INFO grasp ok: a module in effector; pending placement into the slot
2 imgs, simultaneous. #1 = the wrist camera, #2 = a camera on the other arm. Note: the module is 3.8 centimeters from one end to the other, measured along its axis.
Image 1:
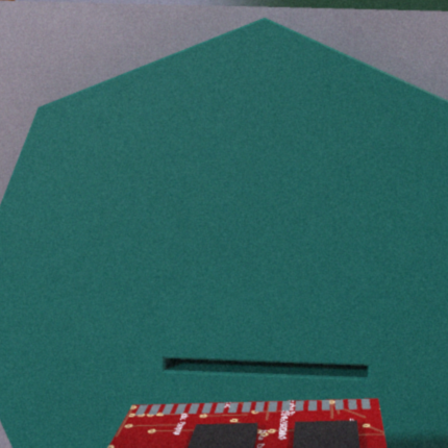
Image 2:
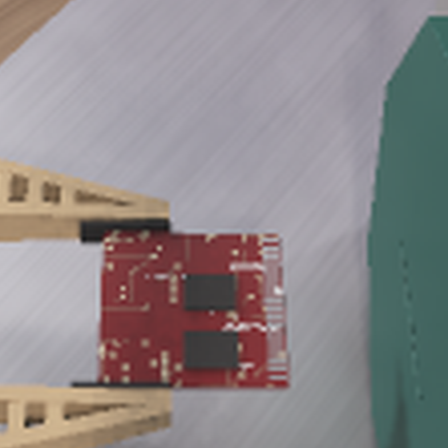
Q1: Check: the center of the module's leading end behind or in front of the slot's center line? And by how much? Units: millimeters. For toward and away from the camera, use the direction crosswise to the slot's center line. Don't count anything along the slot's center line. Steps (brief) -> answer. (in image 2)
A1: Image 2: leading end at (284, 308), slot at (409, 318)
Image 1: leading end at (255, 406), slot at (266, 368)
Let g be the gap along the axis, d the offset away from image 2's camera, and s the offset downward in image 2
s ≈ -2.1 mm
In image 2 it looks 26.2 mm out along the axis: 0.98 g + 0.22 d = 26.2
In image 1 it looks 5.9 mm out along the axis: 0.36 g + 0.88 d + 0.32 s = 5.9
Solving: g = 27.6 mm, d = -3.8 mm
Answer: 3.8 mm in front
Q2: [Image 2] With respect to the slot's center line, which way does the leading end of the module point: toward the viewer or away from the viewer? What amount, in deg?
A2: 0°
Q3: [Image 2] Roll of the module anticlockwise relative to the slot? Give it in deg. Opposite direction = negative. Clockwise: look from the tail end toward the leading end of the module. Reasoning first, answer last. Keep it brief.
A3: Across its leading end, its midline runs from (278, 235) to (289, 387)
Matched to the slot, that would run from (279, 232) to (288, 390)
So it's rolled about 4° anticlockwise
Answer: 4
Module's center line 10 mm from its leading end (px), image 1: (249, 434)
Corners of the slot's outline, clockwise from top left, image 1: (164, 358), (368, 366), (368, 378), (164, 370)
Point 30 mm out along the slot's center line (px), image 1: (252, 439)
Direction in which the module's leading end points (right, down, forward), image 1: [0.03, -0.15, 0.99]
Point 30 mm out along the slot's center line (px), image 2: (271, 318)
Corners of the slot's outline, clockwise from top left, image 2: (401, 239), (420, 397), (418, 402), (399, 245)
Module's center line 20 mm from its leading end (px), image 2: (188, 308)
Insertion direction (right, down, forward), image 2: [1.00, 0.00, 0.00]
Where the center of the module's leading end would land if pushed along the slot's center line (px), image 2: (413, 308)
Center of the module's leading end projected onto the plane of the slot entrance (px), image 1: (267, 346)
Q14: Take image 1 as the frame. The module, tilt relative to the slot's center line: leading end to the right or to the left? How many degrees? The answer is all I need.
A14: 0°
